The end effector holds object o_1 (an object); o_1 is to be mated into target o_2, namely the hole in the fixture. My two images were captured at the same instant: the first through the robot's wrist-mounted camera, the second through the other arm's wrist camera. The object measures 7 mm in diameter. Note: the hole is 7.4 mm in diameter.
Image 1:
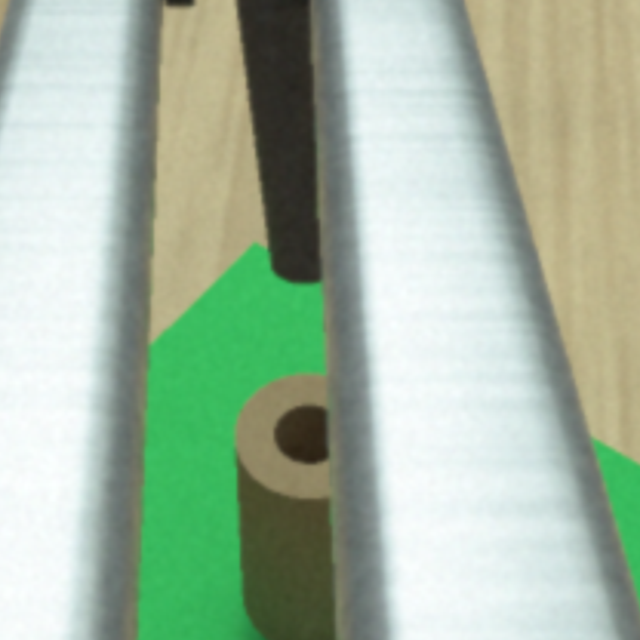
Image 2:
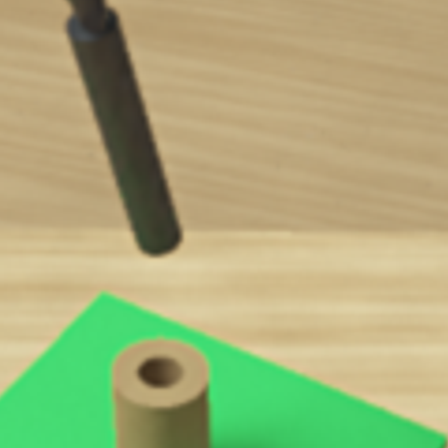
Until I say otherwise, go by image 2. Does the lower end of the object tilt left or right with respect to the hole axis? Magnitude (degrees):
11 degrees right
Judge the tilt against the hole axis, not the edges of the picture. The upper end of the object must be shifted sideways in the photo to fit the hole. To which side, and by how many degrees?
Right, 11°
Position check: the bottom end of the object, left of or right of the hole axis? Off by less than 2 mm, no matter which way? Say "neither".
neither
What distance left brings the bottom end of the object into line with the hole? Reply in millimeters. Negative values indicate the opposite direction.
1
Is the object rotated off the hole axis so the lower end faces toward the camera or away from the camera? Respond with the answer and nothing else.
away
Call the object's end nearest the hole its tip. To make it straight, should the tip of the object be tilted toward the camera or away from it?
The tip should be tilted 6° toward the camera.
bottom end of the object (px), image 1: [306, 267]
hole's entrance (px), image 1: [309, 434]
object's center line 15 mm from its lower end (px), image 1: [290, 134]
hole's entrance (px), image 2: [160, 372]
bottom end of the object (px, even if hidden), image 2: [160, 242]
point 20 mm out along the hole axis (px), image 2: [157, 273]
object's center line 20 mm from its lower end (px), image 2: [128, 138]
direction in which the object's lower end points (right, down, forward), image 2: [0.13, 0.52, 0.84]
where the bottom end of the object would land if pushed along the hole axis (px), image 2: [164, 371]
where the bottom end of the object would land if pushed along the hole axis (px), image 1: [309, 439]
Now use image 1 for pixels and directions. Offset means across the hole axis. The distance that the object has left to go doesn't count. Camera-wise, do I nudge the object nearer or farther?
farther
